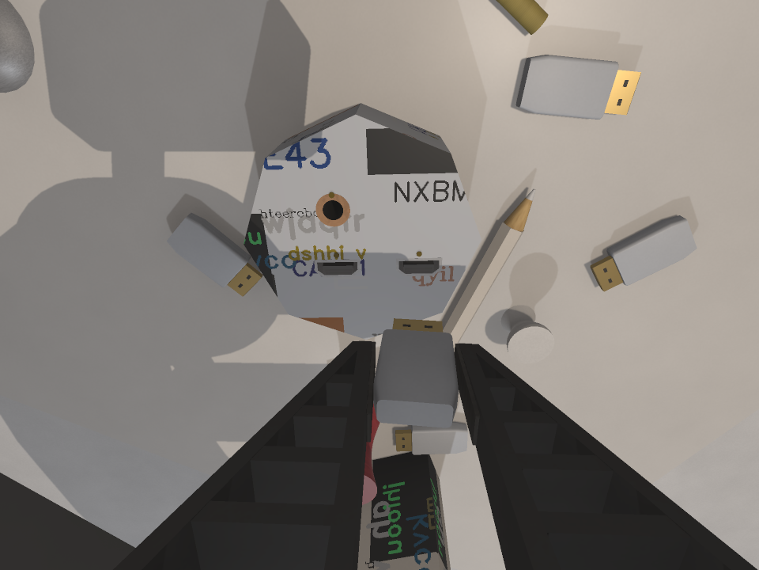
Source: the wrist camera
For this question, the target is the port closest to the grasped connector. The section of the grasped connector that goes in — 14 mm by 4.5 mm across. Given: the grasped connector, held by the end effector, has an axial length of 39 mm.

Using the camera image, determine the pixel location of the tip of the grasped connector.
[417, 326]

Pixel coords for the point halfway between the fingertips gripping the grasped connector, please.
[414, 354]

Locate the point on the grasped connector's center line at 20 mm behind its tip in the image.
[416, 363]

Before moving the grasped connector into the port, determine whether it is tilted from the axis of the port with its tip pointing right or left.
Right

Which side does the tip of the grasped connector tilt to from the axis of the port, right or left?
Right

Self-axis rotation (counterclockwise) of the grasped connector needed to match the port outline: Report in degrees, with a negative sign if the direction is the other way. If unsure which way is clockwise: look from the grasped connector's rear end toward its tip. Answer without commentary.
2

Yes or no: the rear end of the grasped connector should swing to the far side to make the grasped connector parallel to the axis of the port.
Yes

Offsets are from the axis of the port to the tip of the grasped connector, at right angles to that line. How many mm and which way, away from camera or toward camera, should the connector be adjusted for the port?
0.8 mm toward the camera.

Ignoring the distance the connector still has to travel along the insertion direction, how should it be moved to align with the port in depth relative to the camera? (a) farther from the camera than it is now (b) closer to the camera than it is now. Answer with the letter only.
b

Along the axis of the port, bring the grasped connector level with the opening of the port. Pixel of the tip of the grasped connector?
[411, 270]

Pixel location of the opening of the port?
[418, 267]
